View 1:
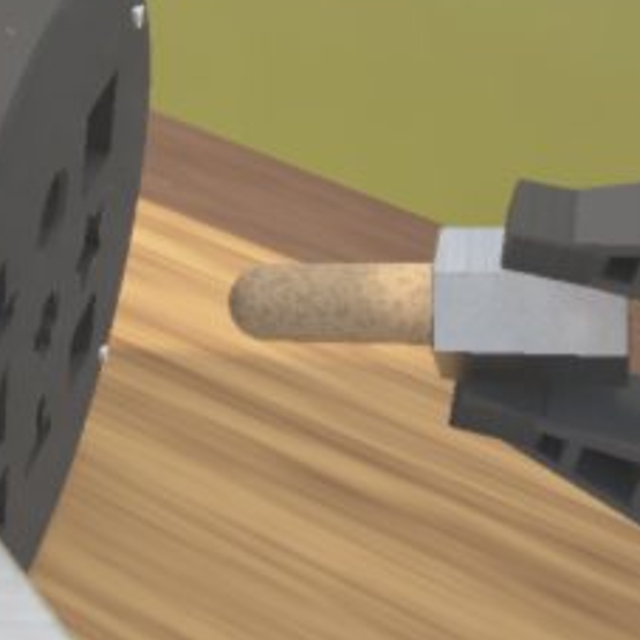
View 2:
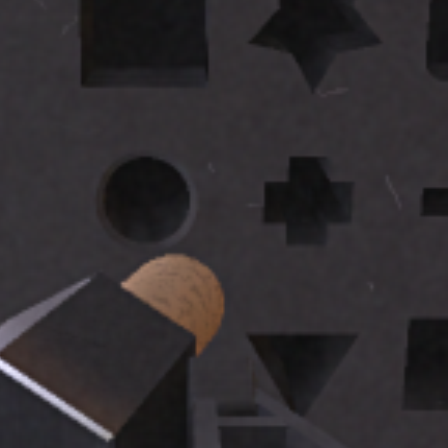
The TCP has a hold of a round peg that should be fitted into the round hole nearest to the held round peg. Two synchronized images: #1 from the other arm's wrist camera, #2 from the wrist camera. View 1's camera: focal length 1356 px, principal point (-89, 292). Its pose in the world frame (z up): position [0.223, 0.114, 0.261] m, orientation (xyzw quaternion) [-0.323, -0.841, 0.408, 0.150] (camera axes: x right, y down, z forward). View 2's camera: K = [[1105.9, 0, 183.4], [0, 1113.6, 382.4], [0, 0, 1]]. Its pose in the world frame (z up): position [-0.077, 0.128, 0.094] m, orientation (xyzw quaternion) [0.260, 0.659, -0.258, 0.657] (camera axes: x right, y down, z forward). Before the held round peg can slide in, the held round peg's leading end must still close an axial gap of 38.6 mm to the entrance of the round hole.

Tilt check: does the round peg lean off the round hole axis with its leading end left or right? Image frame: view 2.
Right

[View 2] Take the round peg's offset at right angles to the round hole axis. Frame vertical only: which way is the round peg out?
Toward the bottom

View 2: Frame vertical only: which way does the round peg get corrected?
Toward the top

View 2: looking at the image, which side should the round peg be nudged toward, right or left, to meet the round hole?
left

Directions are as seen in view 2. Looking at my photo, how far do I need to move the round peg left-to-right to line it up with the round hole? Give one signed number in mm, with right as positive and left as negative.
-7.4 mm

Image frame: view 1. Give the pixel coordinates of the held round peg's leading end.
(230, 302)

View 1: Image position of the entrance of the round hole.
(53, 213)

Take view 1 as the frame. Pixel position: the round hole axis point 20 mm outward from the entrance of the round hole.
(148, 235)

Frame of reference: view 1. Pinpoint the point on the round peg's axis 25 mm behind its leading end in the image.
(362, 303)

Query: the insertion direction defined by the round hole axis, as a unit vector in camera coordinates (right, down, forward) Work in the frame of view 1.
[-0.92, -0.23, 0.31]

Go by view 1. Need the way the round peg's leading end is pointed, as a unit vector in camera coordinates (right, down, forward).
[-0.88, -0.01, 0.47]

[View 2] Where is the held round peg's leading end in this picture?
(187, 291)

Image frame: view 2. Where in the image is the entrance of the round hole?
(146, 202)

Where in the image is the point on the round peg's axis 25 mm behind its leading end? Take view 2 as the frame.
(138, 343)

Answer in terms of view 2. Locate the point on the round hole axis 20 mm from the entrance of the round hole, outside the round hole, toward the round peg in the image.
(143, 228)

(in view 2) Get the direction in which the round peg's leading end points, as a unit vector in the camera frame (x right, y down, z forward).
[0.27, -0.35, 0.90]

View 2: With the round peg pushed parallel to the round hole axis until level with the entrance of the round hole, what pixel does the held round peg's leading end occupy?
(185, 230)

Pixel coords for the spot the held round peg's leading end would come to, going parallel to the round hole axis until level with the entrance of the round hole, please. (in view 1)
(43, 257)
